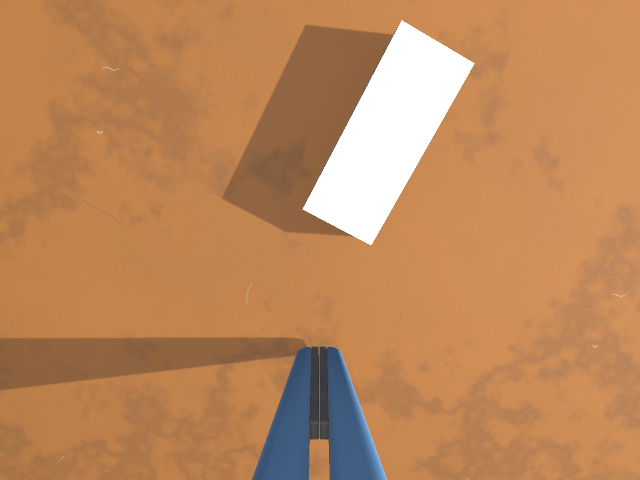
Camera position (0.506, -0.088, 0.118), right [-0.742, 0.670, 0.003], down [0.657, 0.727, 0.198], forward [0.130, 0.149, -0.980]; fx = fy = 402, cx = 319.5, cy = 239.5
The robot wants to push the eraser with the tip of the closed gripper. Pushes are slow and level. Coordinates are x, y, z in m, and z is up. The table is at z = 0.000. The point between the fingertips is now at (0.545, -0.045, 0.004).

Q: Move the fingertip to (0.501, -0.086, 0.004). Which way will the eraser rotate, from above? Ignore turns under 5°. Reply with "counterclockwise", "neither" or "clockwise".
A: clockwise
